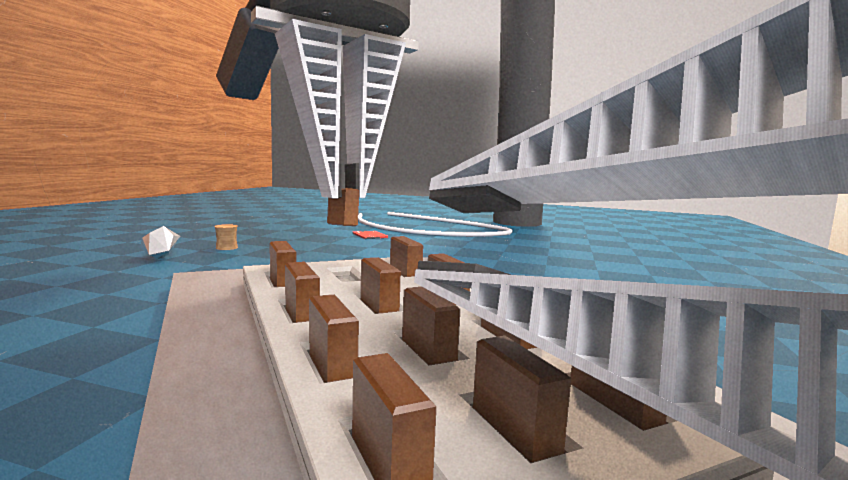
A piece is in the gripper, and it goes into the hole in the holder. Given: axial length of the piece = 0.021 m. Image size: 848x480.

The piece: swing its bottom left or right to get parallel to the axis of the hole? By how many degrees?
Right, 2°
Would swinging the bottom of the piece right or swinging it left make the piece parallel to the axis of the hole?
Right
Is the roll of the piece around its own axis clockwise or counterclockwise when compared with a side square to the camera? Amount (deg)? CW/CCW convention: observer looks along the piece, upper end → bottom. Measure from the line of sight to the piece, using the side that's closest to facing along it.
Counterclockwise, 25°
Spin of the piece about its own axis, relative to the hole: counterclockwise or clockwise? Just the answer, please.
Counterclockwise
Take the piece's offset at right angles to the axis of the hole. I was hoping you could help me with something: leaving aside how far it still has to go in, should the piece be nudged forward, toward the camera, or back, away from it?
forward
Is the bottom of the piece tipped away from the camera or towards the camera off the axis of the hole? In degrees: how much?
Towards, 8°
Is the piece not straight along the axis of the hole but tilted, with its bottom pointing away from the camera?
No
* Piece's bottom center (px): [341, 225]
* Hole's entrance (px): [347, 273]
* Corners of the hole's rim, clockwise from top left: [331, 268], [349, 267], [364, 279], [344, 280]
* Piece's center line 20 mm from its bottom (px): [343, 191]
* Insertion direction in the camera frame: [-0.04, 0.98, 0.17]
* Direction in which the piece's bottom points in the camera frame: [-0.06, 1.00, 0.03]
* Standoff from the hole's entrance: 17.7 mm
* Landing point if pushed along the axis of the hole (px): [341, 254]
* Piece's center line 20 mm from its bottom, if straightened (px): [342, 191]
